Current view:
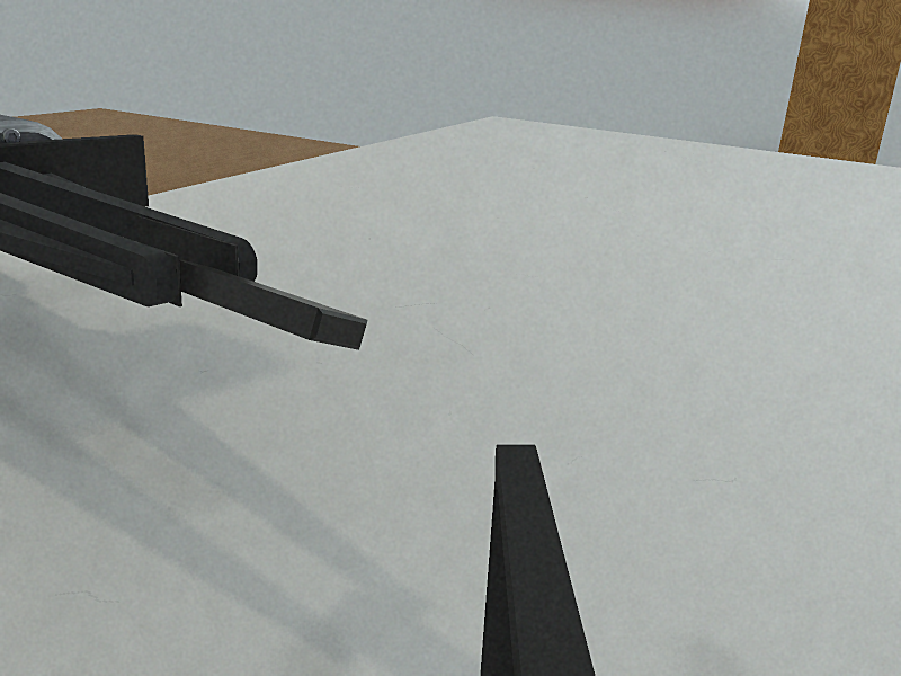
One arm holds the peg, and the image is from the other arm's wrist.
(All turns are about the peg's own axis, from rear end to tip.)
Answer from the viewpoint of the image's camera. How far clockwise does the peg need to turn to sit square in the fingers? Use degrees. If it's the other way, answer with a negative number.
-22

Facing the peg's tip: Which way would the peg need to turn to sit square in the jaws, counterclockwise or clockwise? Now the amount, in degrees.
22 deg counterclockwise

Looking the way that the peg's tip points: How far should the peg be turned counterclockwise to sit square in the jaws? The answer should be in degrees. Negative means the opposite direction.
-22

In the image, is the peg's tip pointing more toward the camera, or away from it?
toward
